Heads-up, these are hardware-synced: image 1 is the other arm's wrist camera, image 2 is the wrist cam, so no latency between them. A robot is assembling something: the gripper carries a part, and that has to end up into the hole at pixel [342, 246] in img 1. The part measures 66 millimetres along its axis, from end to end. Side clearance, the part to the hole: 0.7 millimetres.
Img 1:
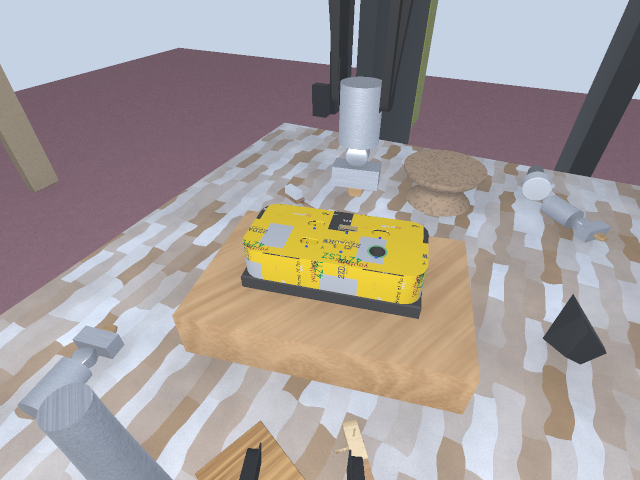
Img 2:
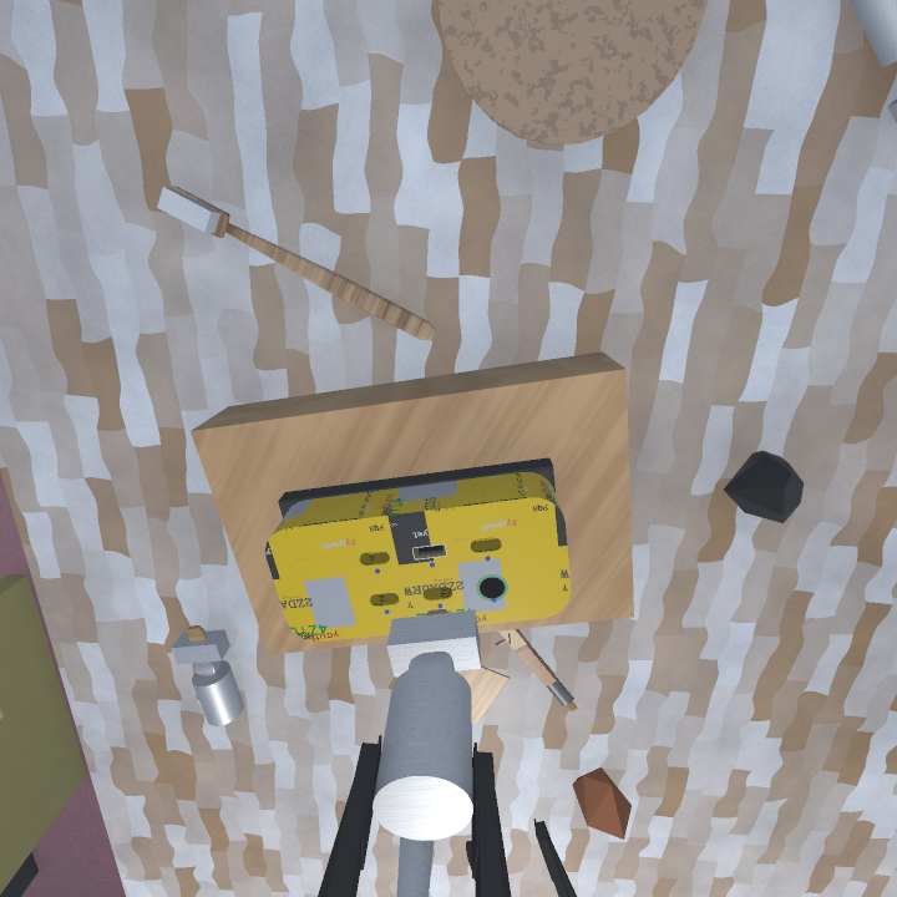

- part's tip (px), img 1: (354, 195)
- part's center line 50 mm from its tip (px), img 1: (360, 113)
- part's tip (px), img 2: (437, 612)
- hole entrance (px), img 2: (437, 593)
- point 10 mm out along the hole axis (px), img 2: (436, 609)
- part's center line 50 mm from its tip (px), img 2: (427, 744)
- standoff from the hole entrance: 29.9 mm
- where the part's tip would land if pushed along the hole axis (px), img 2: (441, 563)
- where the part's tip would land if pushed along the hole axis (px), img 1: (352, 233)
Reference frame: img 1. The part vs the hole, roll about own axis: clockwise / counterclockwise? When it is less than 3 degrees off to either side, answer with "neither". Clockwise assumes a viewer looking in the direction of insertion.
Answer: neither
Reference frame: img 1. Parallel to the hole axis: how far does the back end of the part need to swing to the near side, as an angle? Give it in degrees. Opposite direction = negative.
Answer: 0
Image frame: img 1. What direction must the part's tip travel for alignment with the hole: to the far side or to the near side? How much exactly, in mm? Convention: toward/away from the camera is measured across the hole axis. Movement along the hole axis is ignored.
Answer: near side, 13.5 mm
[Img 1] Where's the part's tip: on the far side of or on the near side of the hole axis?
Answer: far side
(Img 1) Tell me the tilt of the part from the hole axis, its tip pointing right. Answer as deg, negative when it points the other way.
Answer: 0
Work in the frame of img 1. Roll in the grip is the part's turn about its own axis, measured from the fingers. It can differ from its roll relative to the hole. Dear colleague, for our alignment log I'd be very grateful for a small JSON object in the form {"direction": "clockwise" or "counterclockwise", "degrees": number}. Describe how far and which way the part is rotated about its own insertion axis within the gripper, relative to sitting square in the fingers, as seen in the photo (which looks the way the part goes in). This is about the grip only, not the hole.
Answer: {"direction": "counterclockwise", "degrees": 13}
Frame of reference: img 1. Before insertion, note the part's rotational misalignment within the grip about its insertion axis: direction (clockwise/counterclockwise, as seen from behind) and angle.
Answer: Counterclockwise, 13°
